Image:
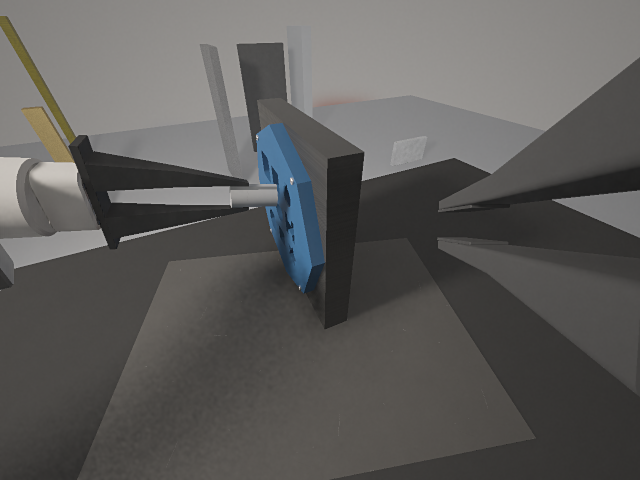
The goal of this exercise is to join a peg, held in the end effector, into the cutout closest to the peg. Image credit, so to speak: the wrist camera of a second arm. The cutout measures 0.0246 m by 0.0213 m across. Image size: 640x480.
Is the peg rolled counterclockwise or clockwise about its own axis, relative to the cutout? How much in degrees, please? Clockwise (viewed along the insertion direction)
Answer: Clockwise, 3°

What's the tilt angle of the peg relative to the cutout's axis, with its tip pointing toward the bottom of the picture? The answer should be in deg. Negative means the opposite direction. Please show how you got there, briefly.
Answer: Tip at (275, 196)
30 mm back along its center line: (246, 197)
If it were straight, that would be at (247, 202)
The difference has a component of 5.7 px toward the top of the picture
At about 1.0 px/mm, that's 5.7 / 1.0 = 5.7 mm
Its back end leans asin(5.7 / 30) = 11° that way, so its tip points toward the bottom of the picture
So: 11

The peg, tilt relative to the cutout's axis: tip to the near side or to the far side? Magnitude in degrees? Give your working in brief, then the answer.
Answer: If it were straight, the peg would be seen about 78° from end-on
It's seen about 78° from end-on
Its back end leans 78 - 78 = 0°
So: 0°
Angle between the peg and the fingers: 0°
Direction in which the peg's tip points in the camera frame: [0.93, -0.07, 0.36]
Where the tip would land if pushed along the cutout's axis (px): (285, 194)
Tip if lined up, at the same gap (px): (276, 198)
